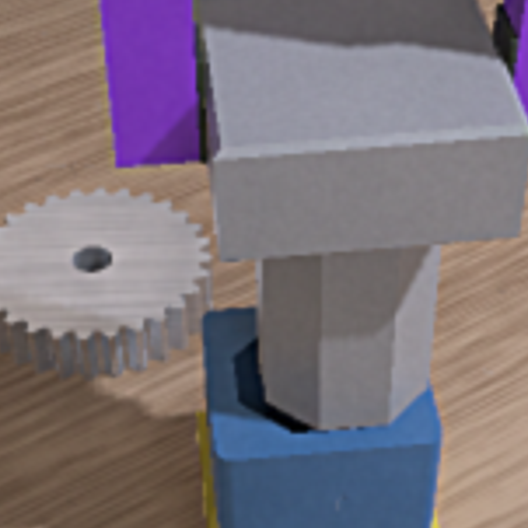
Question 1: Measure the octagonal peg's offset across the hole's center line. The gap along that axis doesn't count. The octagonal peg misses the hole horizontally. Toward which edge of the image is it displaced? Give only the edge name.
right
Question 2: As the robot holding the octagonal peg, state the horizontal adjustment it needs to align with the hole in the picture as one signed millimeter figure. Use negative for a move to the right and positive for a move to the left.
+4.0 mm
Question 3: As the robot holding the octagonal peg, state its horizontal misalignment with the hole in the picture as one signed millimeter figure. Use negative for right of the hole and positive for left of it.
-4.0 mm
